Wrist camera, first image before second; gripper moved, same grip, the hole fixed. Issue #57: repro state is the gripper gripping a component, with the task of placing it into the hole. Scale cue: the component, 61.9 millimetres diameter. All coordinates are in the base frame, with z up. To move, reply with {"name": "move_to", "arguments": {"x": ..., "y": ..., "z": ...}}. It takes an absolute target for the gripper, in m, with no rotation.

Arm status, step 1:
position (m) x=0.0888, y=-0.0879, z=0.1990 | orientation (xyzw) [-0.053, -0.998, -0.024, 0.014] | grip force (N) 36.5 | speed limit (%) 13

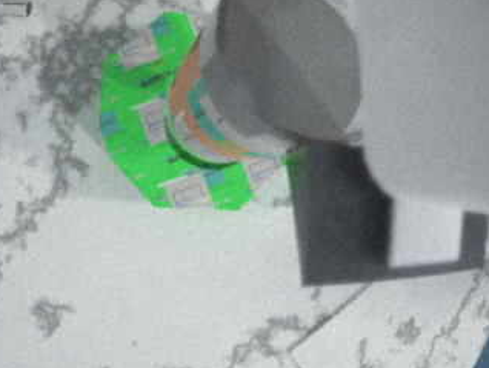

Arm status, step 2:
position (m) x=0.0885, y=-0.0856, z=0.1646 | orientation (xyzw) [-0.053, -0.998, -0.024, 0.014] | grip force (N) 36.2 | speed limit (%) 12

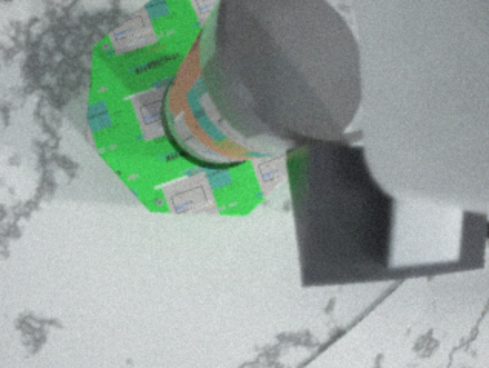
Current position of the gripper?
x=0.0885, y=-0.0856, z=0.1646
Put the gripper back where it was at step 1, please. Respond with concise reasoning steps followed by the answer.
Now at x=0.0885, y=-0.0856, z=0.1646
Move by x=0.0003, y=-0.0023, z=0.0344
x: 0.0885 + 0.0003 = 0.0888
y: -0.0856 - 0.0023 = -0.0879
z: 0.1646 + 0.0344 = 0.1990
So: {"name": "move_to", "arguments": {"x": 0.0888, "y": -0.0879, "z": 0.1990}}
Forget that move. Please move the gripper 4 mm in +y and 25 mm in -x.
{"name": "move_to", "arguments": {"x": 0.0635, "y": -0.0816, "z": 0.1646}}
